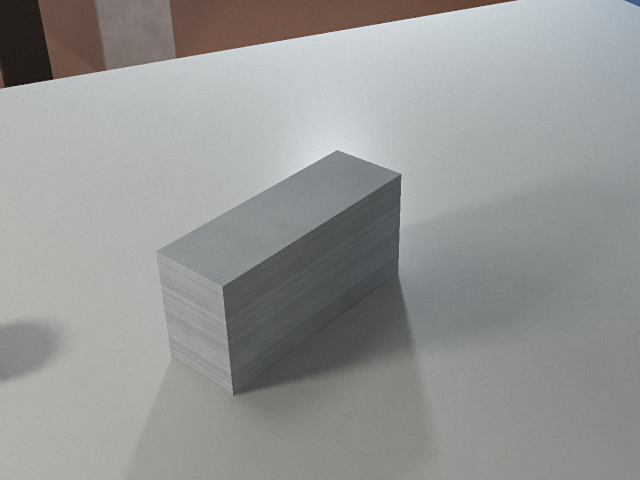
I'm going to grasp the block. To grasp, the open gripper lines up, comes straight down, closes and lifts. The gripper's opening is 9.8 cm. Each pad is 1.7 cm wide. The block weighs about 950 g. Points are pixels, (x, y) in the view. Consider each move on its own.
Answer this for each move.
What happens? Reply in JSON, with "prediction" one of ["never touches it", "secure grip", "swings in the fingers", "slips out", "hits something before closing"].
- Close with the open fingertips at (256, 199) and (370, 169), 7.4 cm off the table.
{"prediction": "slips out"}
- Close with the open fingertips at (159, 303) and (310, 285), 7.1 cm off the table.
{"prediction": "slips out"}
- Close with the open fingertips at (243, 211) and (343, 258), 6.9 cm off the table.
{"prediction": "secure grip"}
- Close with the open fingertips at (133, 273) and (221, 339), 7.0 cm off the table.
{"prediction": "never touches it"}
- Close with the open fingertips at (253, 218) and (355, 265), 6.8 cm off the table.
{"prediction": "secure grip"}
